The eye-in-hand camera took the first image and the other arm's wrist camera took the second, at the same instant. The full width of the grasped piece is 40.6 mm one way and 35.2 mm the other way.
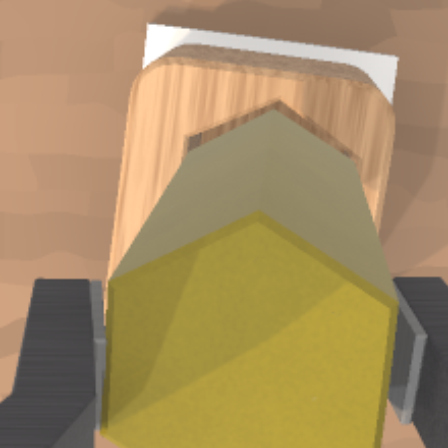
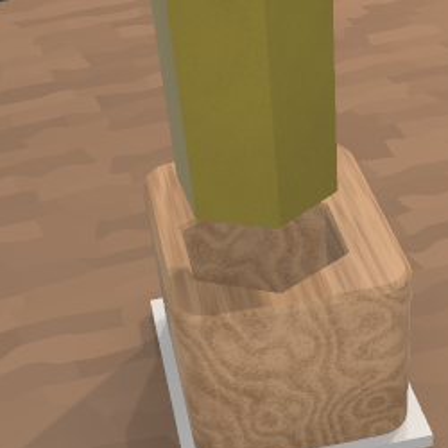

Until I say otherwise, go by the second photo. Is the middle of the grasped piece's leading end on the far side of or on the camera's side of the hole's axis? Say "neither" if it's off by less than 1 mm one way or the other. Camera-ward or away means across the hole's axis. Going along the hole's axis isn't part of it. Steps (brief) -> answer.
Leading end at (256, 187), hole at (262, 239)
Gap along the axis ≈ 17.1 mm
Pushed straight in, it lands at (262, 245)
Its miss has a component of 5.5 px towards the camera
Scale that way ≈ 2.22 px/mm
Offset = 5.5 / 2.22 = 2.5 mm
Answer: Camera's side
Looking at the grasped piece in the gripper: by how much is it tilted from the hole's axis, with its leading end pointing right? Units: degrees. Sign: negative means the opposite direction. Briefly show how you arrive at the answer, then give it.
Leading end at (256, 187)
30 mm back along its center line: (246, 71)
If it were straight, that would be at (245, 71)
The difference has a component of 0.7 px right
At about 4.44 px/mm, that's 0.7 / 4.44 = 0.2 mm
Its back end leans asin(0.2 / 30) = 0° that way
Answer: 0
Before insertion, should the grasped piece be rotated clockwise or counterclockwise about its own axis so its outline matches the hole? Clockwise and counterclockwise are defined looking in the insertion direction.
Clockwise
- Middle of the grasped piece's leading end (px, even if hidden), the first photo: (268, 203)
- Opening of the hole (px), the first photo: (266, 198)
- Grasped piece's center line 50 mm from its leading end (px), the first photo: (261, 262)
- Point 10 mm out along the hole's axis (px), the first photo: (265, 207)
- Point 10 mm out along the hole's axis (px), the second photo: (258, 206)
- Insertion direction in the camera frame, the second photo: [0.01, 0.71, 0.71]
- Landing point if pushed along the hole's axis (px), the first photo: (269, 188)
